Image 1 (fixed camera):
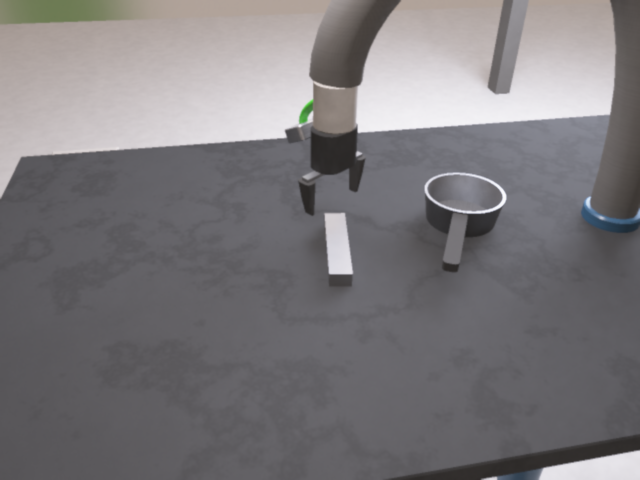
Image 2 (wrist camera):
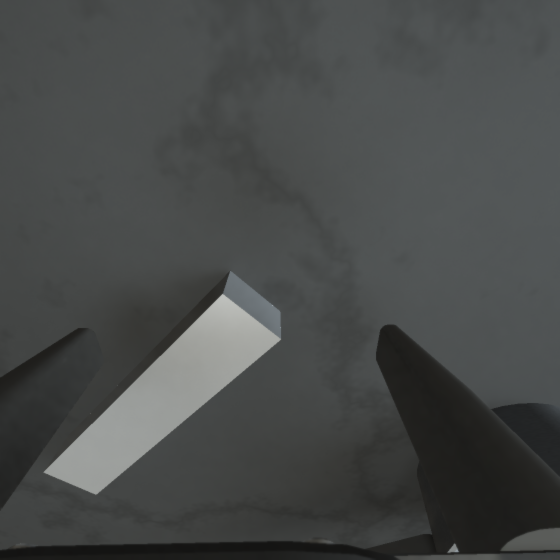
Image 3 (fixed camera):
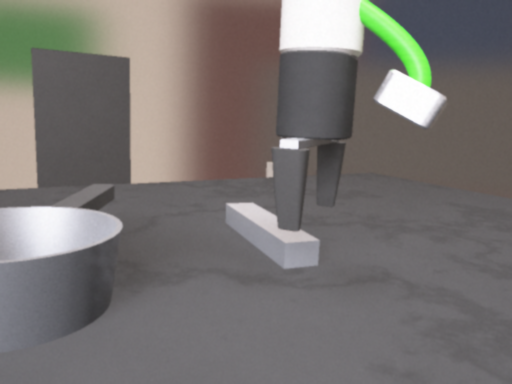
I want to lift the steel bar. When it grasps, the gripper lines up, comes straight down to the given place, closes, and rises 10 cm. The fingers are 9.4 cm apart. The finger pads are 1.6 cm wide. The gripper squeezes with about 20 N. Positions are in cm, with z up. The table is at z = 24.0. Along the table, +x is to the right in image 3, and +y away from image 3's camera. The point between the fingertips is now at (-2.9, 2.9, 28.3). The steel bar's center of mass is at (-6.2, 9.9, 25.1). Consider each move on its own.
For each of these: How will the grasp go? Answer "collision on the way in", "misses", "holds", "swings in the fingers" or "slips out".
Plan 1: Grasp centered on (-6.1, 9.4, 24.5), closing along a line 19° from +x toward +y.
holds
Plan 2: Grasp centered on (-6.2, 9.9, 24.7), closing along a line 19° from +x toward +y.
holds
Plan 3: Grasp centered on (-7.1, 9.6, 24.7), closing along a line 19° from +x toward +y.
holds
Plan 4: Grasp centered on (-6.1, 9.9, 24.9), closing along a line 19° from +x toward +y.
holds
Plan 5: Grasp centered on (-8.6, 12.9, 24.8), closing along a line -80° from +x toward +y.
collision on the way in
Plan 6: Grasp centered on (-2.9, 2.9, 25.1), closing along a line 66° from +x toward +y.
slips out
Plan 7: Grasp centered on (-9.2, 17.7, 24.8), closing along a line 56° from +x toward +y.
slips out
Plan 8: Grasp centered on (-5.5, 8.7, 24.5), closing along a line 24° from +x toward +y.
holds
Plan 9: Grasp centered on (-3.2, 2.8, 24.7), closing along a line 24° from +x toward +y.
swings in the fingers
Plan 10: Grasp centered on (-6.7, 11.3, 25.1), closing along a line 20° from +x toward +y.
holds
